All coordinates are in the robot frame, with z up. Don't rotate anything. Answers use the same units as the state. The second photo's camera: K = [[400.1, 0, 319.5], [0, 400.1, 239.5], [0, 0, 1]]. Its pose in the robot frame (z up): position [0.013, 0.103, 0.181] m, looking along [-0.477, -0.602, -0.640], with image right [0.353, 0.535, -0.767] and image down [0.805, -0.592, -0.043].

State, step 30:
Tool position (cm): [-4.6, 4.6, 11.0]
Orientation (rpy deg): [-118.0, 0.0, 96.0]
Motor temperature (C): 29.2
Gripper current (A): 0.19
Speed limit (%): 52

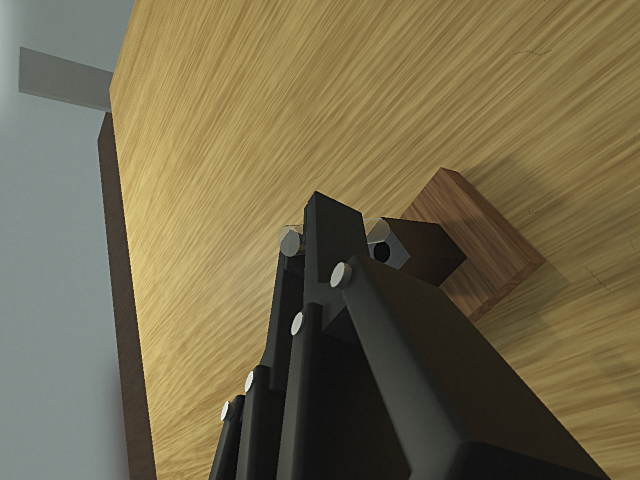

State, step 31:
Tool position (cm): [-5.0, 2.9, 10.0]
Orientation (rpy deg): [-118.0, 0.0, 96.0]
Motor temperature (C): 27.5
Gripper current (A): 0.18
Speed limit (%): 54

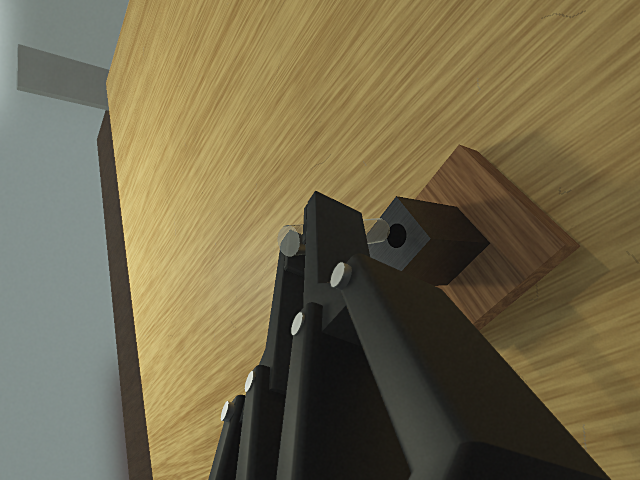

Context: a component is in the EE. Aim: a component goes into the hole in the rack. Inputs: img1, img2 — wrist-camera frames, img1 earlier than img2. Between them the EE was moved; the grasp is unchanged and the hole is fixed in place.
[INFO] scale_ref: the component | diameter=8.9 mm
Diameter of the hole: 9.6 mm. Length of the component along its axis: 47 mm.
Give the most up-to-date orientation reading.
[-118.0, 0.0, 96.0]

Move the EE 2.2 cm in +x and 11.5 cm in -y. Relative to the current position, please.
[2.2, -11.5, 0.0]

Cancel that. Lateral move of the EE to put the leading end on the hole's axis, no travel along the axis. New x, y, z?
[-4.9, 2.8, 10.0]

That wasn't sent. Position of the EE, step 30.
[-4.6, 4.6, 11.0]
